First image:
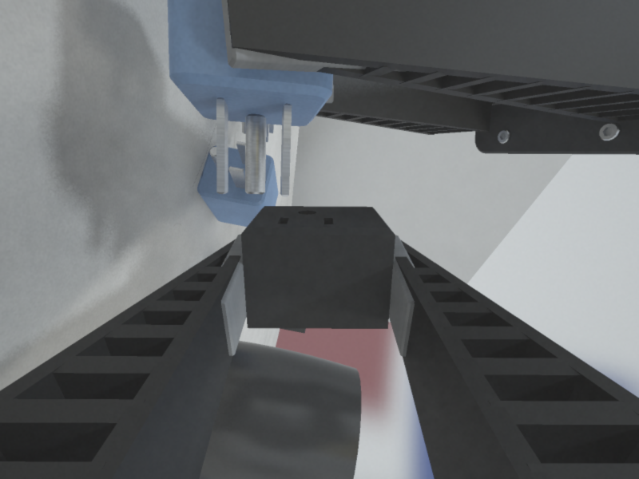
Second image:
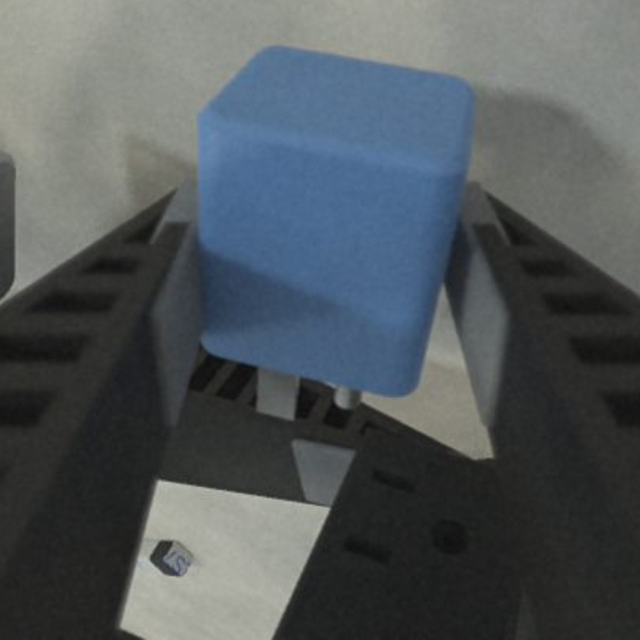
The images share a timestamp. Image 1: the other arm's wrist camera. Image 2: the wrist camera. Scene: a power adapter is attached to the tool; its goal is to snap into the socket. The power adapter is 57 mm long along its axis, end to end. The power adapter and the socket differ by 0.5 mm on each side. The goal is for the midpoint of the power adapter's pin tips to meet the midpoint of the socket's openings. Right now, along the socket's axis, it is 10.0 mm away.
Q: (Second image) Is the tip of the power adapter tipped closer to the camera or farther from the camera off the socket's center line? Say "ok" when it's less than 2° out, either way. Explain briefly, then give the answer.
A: If it were straight, the power adapter would be seen about 45° from end-on
It's seen about 40° from end-on
Its tail end leans 45 - 40 = 5° closer to the camera, so its tip points farther from the camera
=> farther
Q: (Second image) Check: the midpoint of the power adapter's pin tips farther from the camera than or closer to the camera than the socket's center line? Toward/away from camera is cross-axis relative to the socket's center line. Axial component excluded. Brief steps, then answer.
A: The second image: tip at x=315, y=391, socket at x=412, y=523
The first image: tip at x=254, y=194, socket at x=306, y=216
Let g be the gap along the axis, d the offset away from the second image's camera, and s the offset to the right in the second image
s ≈ -15.7 mm
In the second image it looks 18.6 mm out along the axis: 0.58 g + 0.81 d + 0.09 s = 18.6
In the first image it looks 5.0 mm out along the axis: 0.97 g - 0.07 d + 0.22 s = 5.0
Solving: g = 10.0 mm, d = 17.6 mm
=> farther
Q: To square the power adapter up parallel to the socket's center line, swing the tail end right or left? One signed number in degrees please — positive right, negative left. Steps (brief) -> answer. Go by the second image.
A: Tip at x=315, y=391
50 mm back along its center line: x=343, y=141
If it were straight, that would be at x=301, y=126
The difference has a component of 43.7 px right
At about 7.19 px/mm, that's 43.7 / 7.19 = 6.1 mm
Its tail end leans asin(6.1 / 50) = 7° that way, so its tip points left
=> -7
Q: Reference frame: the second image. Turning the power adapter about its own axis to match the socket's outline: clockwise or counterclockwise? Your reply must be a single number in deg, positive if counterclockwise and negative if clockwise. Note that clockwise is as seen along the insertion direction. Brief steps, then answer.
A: Across its tip, its midline runs from x=270, y=380 to x=360, y=402
Matched to the socket, that would run from x=273, y=374 to x=358, y=408
So it's rolled about 10° counterclockwise
=> -10
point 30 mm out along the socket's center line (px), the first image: x=306, y=107
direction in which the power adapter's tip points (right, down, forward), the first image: [-0.04, 0.99, 0.15]
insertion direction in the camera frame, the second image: [0.02, 0.90, 0.43]
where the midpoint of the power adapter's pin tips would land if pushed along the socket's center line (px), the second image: x=317, y=432
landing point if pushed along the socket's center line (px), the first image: x=256, y=236
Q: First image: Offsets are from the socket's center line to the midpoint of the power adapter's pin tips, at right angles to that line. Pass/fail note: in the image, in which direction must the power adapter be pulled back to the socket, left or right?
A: Right
